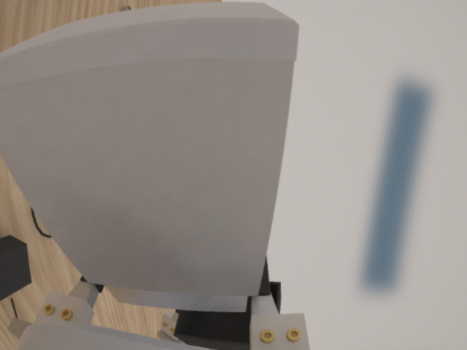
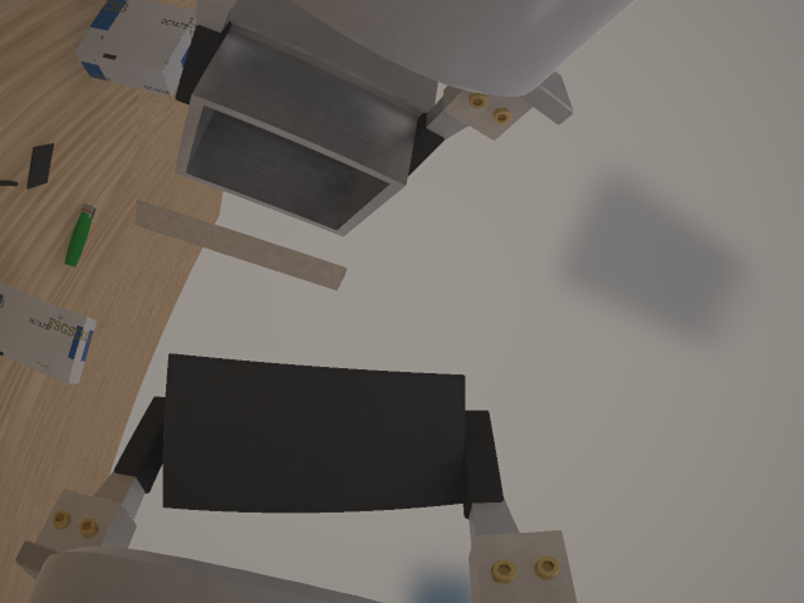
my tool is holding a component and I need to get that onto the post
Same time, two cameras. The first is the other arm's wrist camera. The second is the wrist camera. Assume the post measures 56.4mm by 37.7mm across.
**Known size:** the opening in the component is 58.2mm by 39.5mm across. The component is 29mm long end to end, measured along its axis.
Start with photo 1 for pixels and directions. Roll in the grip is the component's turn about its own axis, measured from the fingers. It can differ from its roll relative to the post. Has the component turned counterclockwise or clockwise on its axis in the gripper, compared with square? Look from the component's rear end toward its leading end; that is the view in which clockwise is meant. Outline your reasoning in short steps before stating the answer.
Across its leading end, its midline runs from (181, 304) to (278, 313)
Square in the fingers, that would run from (189, 288) to (272, 332)
So it's rolled about 24° clockwise
Answer: Clockwise
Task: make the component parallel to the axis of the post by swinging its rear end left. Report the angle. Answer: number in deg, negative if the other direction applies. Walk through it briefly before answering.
Leading end at (227, 310)
20 mm back along its center line: (233, 319)
If it were straight, that would be at (228, 320)
The difference has a component of 5.1 px right
At about 1.48 px/mm, that's 5.1 / 1.48 = 3.4 mm
Its rear end leans asin(3.4 / 20) = 10° that way, so its leading end points left
Answer: 10
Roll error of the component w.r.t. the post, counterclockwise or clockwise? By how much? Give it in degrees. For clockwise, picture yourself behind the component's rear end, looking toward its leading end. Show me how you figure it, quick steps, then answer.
Across its leading end, its midline runs from (181, 304) to (278, 313)
Matched to the post, that would run from (179, 310) to (278, 306)
So it's rolled about 8° counterclockwise
Answer: Counterclockwise, 8 degrees
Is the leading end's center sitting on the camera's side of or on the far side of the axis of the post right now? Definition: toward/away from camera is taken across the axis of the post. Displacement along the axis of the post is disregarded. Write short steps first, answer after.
Photo 1: leading end at (227, 310), post at (184, 272)
Photo 2: leading end at (306, 374), post at (279, 176)
Let g be the gap along the axis, d the offset away from photo 1's camera, and s the offset to the right in photo 1
s ≈ 19.1 mm
In photo 1 it looks 30.5 mm out along the axis: 0.5 g - 0.86 d + 0.13 s = 30.5
In photo 2 it looks 42.3 mm out along the axis: 0.85 g + 0.5 d + 0.19 s = 42.3
Solving: g = 48.2 mm, d = -4.6 mm
Answer: Camera's side
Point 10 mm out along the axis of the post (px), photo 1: (187, 281)
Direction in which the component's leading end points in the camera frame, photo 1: [-0.18, -0.73, -0.66]
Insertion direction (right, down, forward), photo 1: [-0.01, -0.76, -0.65]
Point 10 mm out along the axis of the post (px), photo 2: (268, 207)
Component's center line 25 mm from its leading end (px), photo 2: (303, 478)
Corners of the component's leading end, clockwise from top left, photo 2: (168, 352), (465, 374), (392, 385), (183, 370)
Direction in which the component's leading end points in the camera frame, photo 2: [0.02, -0.97, 0.24]
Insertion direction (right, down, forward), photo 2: [0.15, -0.93, 0.34]
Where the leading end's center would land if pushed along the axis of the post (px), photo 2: (344, 202)
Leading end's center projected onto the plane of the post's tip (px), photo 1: (226, 274)
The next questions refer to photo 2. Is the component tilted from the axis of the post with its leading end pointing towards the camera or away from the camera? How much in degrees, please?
Towards, 4 degrees
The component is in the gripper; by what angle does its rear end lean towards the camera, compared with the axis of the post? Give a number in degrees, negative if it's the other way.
-4
